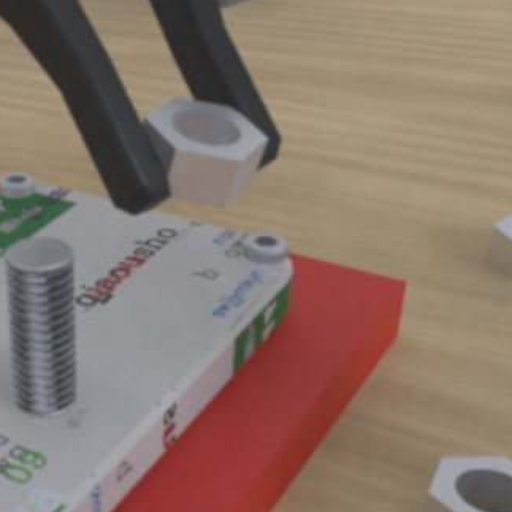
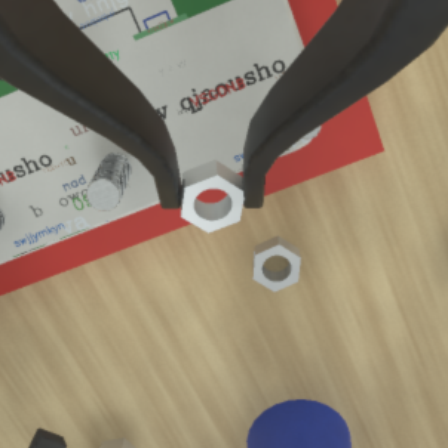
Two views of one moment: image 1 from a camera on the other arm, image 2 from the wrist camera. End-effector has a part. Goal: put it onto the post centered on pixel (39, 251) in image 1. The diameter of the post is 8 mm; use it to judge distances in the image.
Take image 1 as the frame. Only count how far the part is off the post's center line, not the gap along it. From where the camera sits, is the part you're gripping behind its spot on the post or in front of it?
Behind

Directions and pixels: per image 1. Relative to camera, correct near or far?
Near

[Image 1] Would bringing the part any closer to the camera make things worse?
No

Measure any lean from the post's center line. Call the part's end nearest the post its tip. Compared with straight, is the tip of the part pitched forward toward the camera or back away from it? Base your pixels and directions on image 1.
The tip is pitched back away from the camera.

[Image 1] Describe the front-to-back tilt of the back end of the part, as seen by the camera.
Leaning toward the camera

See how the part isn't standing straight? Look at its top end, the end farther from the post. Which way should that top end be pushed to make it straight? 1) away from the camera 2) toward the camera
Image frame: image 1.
1

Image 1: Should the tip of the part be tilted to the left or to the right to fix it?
The tip should be tilted to the right.

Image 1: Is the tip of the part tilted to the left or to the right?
The tip is tilted to the left.

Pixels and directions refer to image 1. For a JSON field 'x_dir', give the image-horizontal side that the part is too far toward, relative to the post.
right

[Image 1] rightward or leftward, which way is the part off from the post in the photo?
rightward
